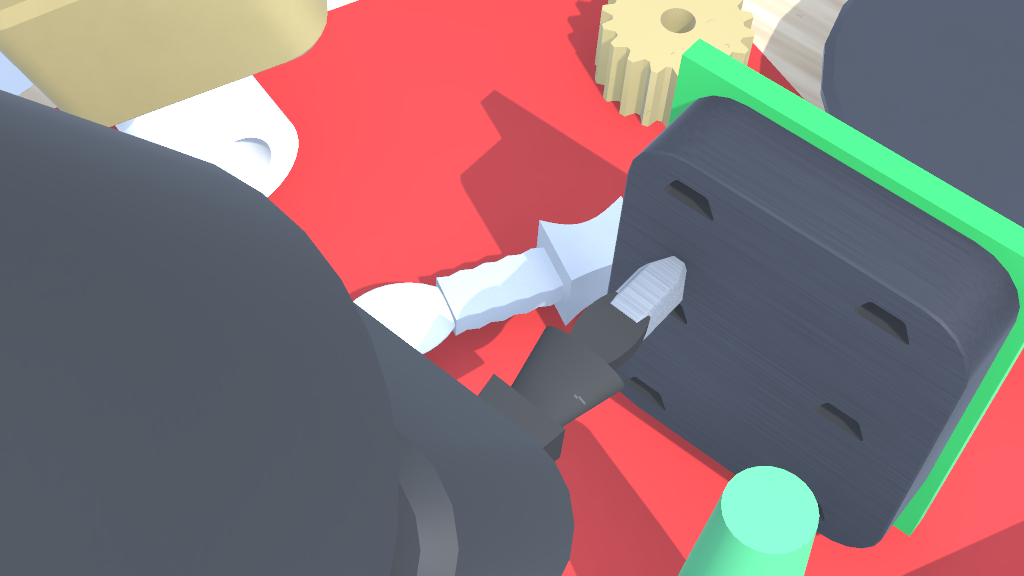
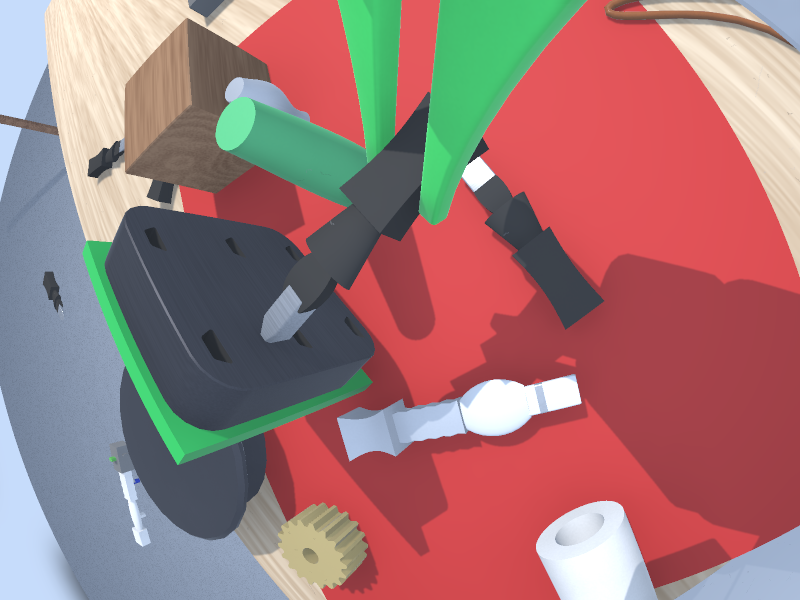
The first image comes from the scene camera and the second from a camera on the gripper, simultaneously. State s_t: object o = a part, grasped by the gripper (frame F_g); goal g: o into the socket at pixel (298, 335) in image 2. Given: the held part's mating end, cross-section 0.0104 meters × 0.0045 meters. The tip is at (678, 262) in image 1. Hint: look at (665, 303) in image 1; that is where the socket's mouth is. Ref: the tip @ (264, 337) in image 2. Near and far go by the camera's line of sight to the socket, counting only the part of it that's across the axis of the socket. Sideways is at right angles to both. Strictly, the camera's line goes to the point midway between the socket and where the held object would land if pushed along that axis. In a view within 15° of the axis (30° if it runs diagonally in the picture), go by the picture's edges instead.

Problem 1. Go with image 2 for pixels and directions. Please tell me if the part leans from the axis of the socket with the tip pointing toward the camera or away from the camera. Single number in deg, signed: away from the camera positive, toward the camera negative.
-1

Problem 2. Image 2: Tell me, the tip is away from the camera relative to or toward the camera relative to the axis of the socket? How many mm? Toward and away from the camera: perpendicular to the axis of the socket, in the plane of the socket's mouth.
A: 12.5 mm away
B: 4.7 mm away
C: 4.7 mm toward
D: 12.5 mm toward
D

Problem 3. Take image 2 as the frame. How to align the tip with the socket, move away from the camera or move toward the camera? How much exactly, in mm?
away, 12.5 mm

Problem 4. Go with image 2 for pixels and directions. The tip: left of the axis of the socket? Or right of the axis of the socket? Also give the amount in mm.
left, 7.2 mm

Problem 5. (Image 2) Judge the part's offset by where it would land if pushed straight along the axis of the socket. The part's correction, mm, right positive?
7.2 mm

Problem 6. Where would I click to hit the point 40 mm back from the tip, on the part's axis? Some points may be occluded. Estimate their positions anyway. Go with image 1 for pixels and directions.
(542, 400)

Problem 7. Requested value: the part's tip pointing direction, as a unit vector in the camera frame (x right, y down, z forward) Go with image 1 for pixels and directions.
[0.65, -0.62, 0.44]

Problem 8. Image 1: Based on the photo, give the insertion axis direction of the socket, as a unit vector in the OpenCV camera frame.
[0.63, -0.61, 0.48]

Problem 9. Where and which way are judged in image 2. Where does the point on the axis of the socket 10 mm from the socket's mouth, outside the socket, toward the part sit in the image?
(316, 312)

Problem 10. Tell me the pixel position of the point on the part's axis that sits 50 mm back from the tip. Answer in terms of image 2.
(386, 196)

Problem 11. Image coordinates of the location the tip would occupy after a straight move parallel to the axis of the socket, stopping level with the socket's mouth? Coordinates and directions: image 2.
(264, 337)

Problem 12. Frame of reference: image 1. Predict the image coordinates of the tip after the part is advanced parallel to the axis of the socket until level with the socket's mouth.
(679, 261)
